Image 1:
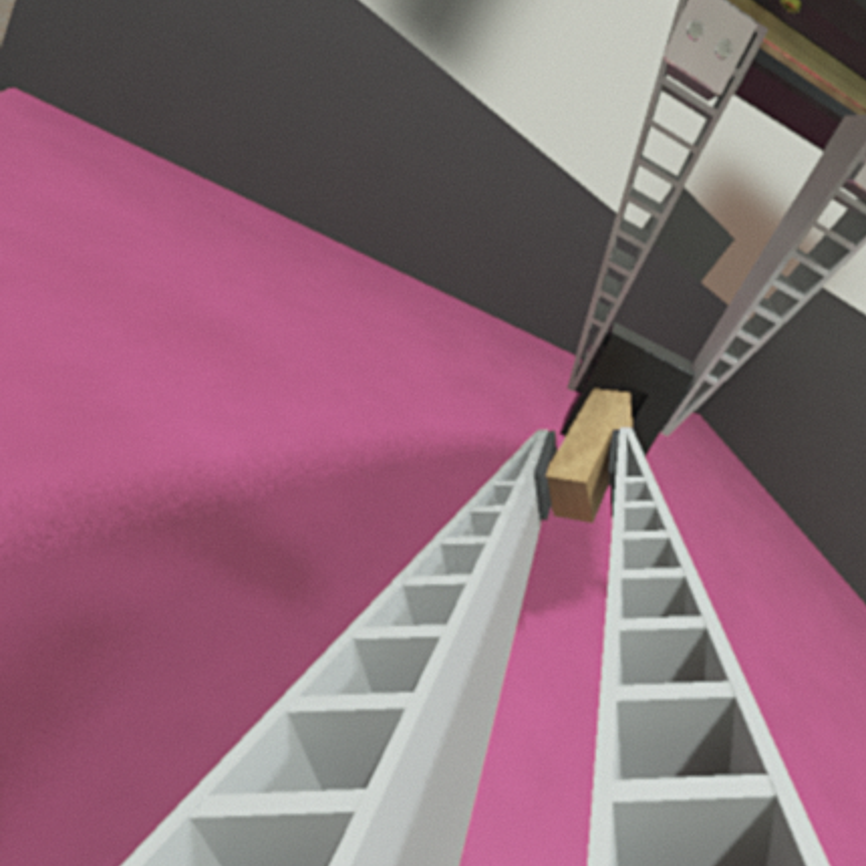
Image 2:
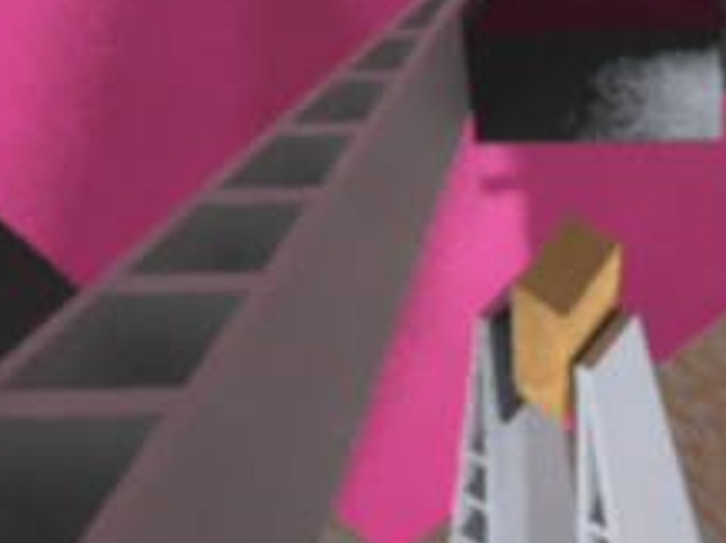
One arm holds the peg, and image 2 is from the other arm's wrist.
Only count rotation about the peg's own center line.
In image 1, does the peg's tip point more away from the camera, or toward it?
Away

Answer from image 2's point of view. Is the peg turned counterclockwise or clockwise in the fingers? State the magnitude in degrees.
Clockwise, 2°
